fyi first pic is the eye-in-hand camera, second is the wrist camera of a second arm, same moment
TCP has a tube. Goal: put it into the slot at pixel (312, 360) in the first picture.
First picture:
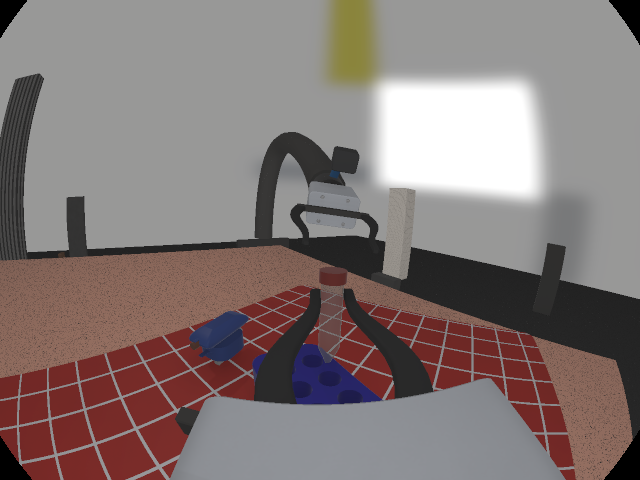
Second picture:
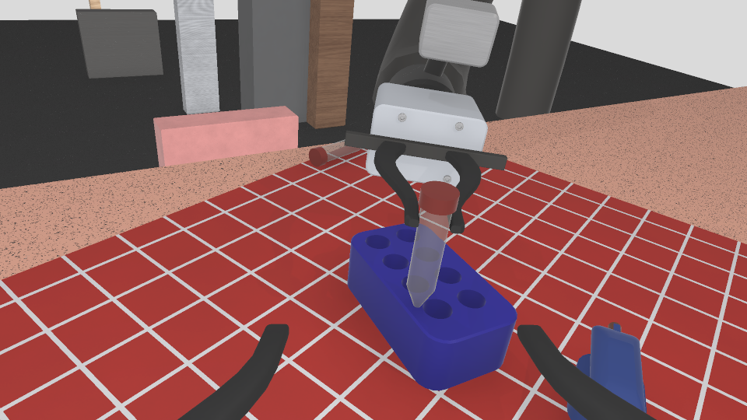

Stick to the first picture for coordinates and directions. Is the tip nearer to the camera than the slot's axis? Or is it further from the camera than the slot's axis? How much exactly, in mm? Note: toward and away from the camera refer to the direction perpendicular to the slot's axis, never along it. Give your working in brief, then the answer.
The first picture: tip at [327, 361], slot at [312, 360]
The second picture: tip at [417, 305], slot at [437, 308]
Let g be the gap along the axis, d the offset away from the first picture's camera, and s the offset to the right in the first picture
s ≈ 10.1 mm
In the first picture it looks -0.2 mm out along the axis: 0.78 g + 0.63 d - 0.02 s = -0.2
In the second picture it looks -0.6 mm out along the axis: 0.77 g - 0.63 d - 0.08 s = -0.6
Solving: g = 0.1 mm, d = -0.2 mm
So: 0.2 mm nearer

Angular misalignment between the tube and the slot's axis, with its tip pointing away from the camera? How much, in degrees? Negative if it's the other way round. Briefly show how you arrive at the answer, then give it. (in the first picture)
If it were straight, the tube would be seen about 51° from end-on
It's seen about 54° from end-on
Its tail end leans 54 - 51 = 3° further from the camera, so its tip points nearer to the camera
So: -3

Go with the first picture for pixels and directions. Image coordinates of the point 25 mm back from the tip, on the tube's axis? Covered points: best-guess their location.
[329, 330]

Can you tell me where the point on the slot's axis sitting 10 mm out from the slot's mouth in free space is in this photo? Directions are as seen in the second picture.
[441, 292]

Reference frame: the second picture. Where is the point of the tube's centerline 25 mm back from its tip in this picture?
[425, 264]

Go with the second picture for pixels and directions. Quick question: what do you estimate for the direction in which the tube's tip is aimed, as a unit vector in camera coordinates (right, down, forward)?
[-0.11, 0.84, 0.53]

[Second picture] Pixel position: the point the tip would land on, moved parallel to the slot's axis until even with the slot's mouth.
[416, 305]

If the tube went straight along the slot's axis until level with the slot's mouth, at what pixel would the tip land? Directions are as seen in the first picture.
[327, 361]

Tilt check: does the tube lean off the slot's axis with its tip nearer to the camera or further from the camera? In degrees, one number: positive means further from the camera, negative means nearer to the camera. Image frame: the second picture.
2

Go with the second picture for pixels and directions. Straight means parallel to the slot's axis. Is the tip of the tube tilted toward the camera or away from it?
away

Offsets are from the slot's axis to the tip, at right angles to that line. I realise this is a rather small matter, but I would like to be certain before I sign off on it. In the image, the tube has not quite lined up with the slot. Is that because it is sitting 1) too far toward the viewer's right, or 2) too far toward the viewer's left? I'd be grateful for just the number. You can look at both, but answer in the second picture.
2
